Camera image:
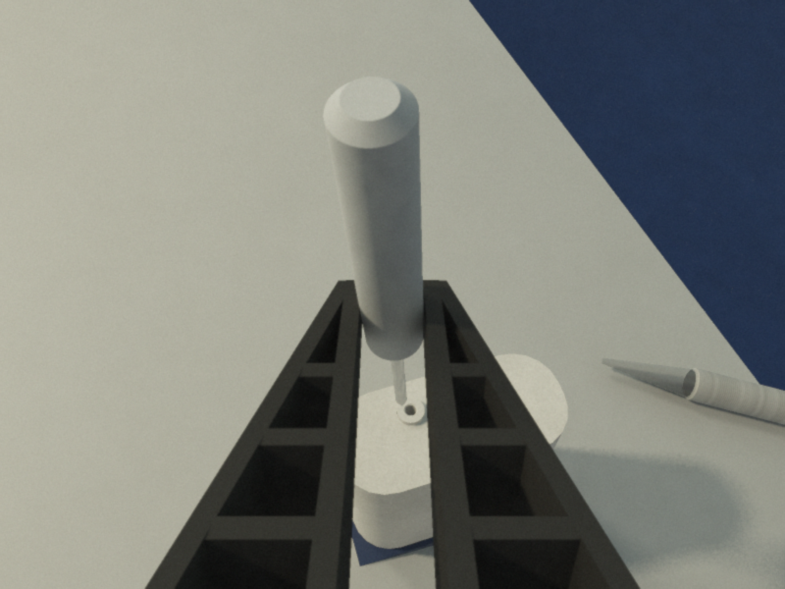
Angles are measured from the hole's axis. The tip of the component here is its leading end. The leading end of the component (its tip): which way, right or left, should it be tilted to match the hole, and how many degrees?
Left, 2°

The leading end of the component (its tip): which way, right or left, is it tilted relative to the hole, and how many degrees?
Right, 2°

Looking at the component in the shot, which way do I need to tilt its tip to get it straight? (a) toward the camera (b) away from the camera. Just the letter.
a

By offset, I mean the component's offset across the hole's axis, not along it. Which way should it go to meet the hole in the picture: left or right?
Right

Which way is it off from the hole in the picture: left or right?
Left

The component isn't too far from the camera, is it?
No, it isn't.

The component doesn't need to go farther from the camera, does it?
Yes, it does.

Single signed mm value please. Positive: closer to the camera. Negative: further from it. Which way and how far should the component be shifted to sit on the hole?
-6.2
